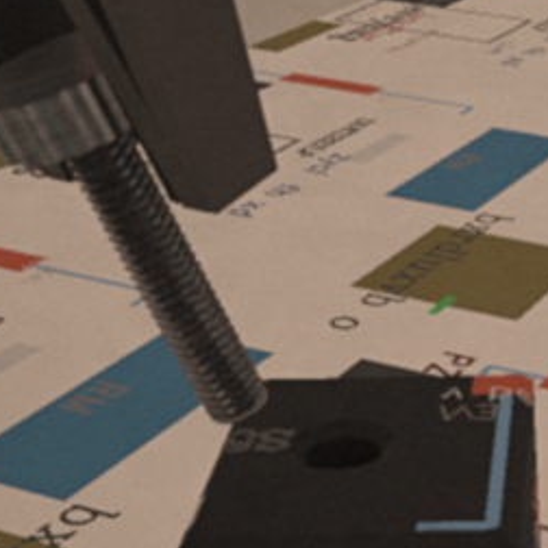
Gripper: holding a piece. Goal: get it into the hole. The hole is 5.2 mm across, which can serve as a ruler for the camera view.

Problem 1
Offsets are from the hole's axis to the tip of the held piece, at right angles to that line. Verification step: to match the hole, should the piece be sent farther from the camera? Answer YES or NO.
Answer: YES
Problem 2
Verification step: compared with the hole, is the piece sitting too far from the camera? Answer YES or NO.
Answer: NO
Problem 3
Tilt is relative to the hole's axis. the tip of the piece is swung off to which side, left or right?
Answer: right
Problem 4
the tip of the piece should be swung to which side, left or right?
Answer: left
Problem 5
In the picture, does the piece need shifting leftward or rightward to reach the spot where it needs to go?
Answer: It needs shifting rightward.
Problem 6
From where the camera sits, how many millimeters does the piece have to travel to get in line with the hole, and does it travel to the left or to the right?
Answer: 6.0 mm, to the right
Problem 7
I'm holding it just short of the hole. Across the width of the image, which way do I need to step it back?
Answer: To the right.
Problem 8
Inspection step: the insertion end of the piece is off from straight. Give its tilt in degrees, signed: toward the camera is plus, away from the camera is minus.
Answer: -5°
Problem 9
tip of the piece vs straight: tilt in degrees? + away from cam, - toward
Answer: +5°
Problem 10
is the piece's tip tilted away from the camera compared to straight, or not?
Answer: yes
